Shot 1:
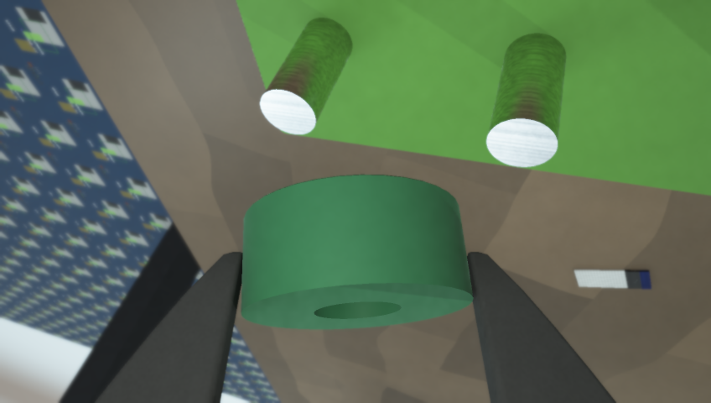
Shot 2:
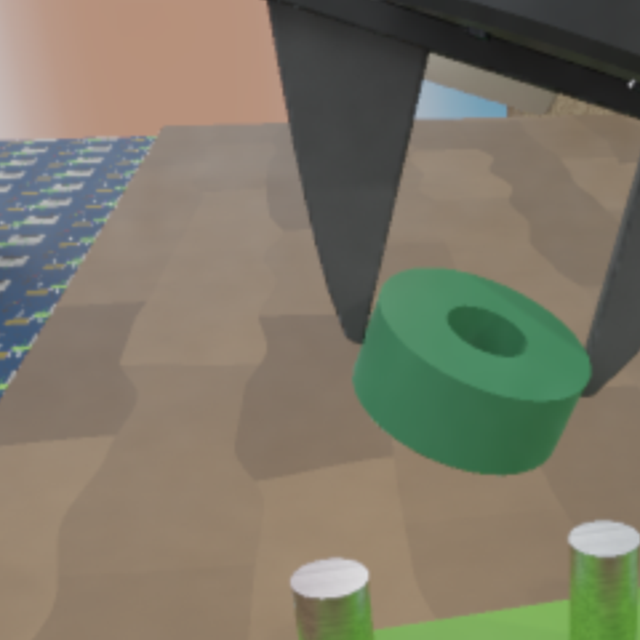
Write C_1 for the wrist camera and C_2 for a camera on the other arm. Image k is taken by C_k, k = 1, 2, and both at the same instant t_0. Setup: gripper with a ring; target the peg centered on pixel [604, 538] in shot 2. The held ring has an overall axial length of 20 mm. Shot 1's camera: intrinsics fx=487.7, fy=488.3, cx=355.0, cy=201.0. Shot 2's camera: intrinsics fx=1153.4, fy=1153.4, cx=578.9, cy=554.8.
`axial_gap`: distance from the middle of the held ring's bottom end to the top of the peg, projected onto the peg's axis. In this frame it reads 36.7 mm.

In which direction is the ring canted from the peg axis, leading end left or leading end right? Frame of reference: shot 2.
Left
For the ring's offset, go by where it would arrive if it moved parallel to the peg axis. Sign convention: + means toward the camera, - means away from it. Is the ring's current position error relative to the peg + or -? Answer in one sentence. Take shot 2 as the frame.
The error is +.
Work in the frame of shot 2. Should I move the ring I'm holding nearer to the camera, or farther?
I should move it farther.
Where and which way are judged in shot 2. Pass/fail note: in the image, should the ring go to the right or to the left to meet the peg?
To the right
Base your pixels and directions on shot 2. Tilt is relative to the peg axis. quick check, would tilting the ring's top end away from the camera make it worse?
no
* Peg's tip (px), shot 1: (521, 144)
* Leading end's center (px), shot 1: (352, 220)
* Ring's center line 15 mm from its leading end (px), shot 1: (356, 285)
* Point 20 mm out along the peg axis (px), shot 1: (511, 204)
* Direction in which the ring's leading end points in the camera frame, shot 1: [-0.06, -0.92, 0.39]
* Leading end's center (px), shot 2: (456, 405)
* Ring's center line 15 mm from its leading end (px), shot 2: (479, 351)
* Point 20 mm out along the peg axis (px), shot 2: (606, 464)
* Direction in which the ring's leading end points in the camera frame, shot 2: [-0.39, 0.71, 0.58]
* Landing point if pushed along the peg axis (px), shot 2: (463, 547)
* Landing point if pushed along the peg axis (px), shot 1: (393, 112)
